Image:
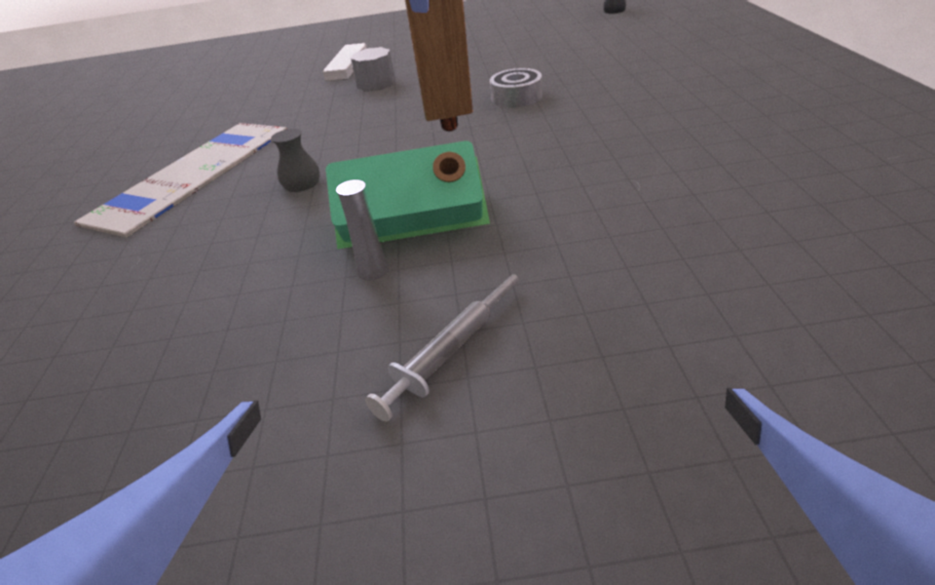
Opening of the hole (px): (449, 166)
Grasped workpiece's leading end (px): (449, 124)
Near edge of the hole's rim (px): (449, 175)
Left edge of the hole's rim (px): (439, 167)
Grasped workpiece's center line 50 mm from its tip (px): (438, 41)
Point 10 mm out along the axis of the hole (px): (447, 155)
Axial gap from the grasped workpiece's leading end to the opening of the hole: 19.8 mm
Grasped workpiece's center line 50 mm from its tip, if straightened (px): (442, 46)
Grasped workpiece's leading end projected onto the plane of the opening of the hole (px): (451, 148)
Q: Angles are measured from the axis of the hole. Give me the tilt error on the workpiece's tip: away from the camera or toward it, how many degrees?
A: Toward the camera, 3°
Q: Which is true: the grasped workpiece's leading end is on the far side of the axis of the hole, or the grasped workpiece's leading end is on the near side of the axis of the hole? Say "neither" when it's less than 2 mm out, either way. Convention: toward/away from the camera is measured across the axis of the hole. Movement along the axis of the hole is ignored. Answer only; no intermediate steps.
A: Far side
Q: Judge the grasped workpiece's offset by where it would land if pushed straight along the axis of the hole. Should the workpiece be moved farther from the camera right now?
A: No
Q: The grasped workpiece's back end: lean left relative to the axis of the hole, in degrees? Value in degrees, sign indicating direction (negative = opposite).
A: 1
